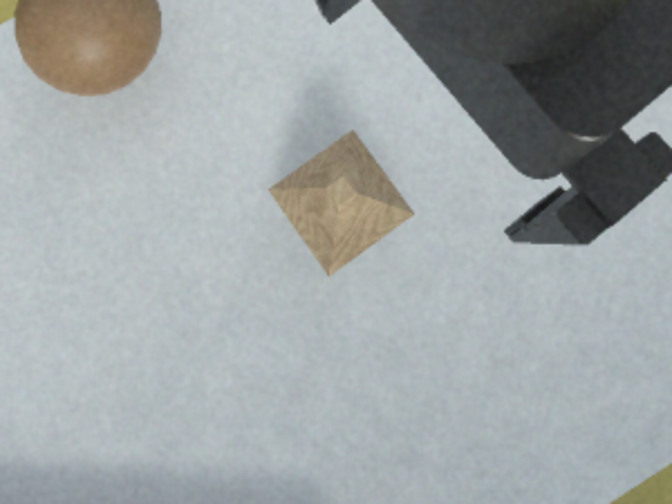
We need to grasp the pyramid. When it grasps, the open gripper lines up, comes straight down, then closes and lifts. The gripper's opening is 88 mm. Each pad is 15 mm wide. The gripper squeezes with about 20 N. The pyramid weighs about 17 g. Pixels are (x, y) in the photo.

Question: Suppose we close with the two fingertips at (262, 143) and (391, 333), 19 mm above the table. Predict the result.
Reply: It's held firmly, and lifts cleanly.
